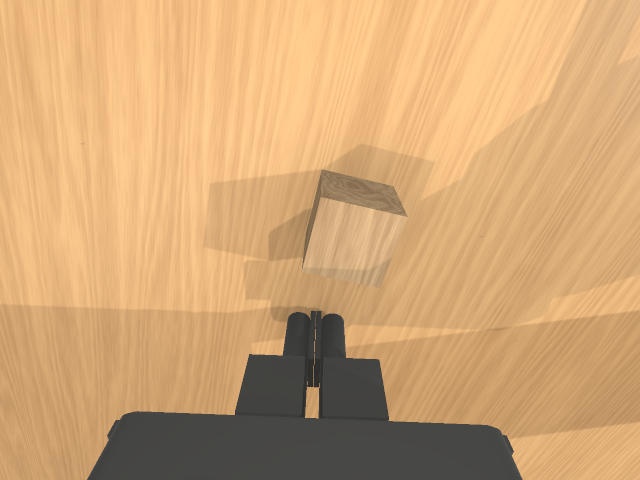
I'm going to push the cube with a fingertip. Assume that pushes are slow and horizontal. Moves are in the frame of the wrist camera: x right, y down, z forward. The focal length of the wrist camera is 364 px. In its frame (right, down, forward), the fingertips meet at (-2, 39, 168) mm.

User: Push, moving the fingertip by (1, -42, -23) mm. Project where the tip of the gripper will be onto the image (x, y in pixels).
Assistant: (317, 232)

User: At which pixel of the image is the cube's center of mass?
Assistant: (350, 226)

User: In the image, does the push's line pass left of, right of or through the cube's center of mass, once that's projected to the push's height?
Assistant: Left of it

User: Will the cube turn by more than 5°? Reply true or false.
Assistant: true
